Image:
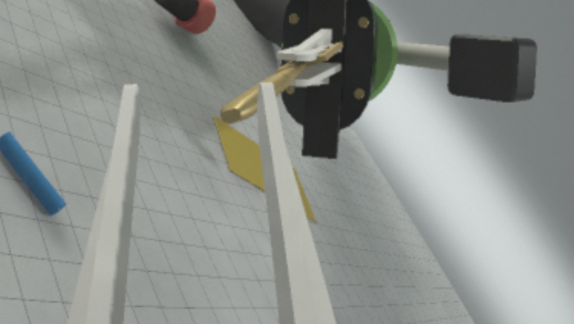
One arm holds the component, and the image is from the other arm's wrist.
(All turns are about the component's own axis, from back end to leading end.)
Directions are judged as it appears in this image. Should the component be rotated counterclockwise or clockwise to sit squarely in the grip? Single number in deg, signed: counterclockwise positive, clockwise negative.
-21
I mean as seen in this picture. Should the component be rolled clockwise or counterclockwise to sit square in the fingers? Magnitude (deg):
Clockwise, 21°
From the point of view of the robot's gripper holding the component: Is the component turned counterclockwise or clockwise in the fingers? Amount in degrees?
Clockwise, 21°
